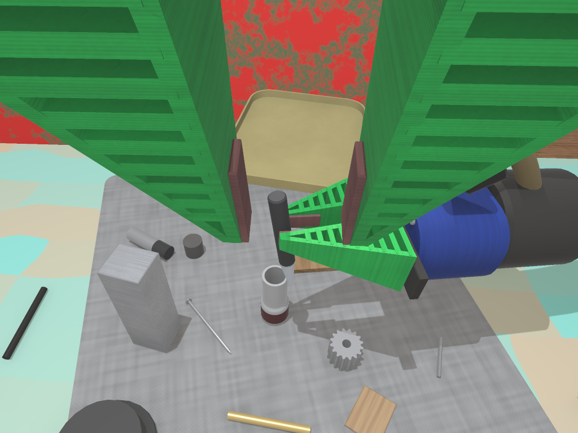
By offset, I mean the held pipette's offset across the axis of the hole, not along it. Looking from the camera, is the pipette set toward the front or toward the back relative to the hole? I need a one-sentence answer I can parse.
It is set toward the front.
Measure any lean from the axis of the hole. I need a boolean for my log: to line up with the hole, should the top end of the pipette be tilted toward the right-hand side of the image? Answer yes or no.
yes
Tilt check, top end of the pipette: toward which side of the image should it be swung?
Right
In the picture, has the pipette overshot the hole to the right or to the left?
It has overshot to the right.
